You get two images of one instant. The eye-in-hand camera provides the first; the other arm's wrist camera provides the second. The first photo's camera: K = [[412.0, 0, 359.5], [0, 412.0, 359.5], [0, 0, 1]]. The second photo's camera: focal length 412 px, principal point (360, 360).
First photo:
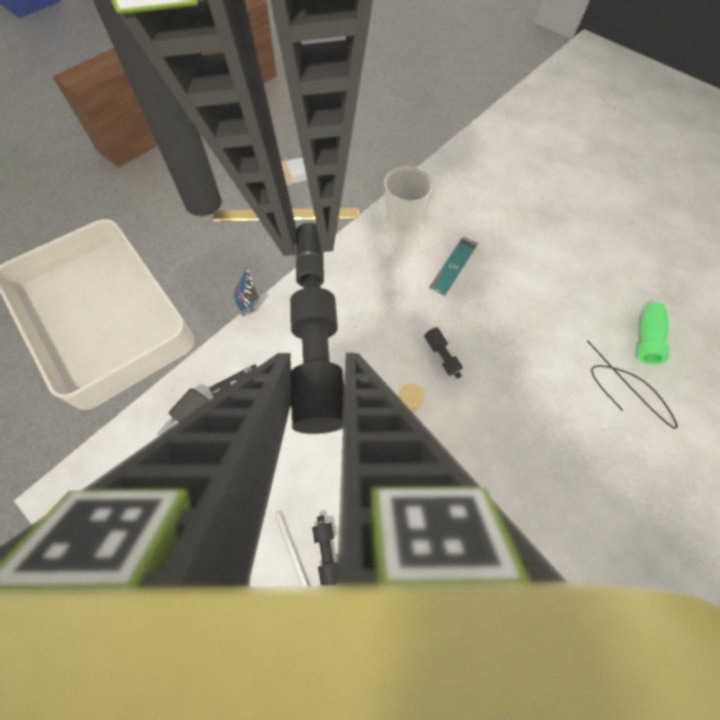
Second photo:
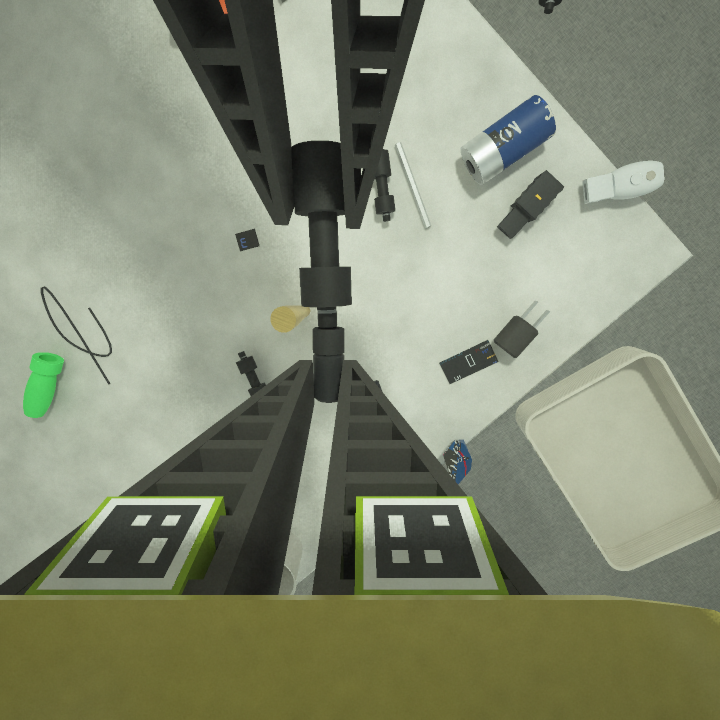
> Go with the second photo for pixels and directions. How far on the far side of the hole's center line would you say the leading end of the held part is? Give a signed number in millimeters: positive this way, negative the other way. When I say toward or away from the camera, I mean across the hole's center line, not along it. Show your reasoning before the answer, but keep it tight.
The second photo: leading end at (327, 326), hole at (328, 327)
The first photo: leading end at (312, 284), hole at (310, 281)
Let g be the gap along the axis, d the offset away from the second photo's camera, and s the offset to the right in the second photo
s ≈ -0.3 mm
In the second photo it looks 0.5 mm out along the axis: 0.99 g + 0.13 d = 0.5
In the first photo it looks 1.2 mm out along the axis: 0.81 g + 0.57 d + 0.14 s = 1.2
Solving: g = 0.3 mm, d = 1.8 mm
Answer: 1.8

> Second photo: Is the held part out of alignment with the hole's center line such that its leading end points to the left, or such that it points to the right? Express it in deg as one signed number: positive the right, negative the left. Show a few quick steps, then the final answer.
Leading end at (327, 326)
50 mm back along its center line: (320, 161)
If it were straight, that would be at (326, 162)
The difference has a component of 5.6 px to the left
At about 3.32 px/mm, that's 5.6 / 3.32 = 1.7 mm
Its rear end leans asin(1.7 / 50) = 2° that way, so its leading end points to the right
Answer: 2
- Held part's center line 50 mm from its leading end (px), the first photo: (319, 415)
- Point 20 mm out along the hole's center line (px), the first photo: (310, 329)
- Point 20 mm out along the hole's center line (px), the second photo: (327, 264)
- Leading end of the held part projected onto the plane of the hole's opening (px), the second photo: (327, 327)
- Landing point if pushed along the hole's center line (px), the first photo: (312, 283)
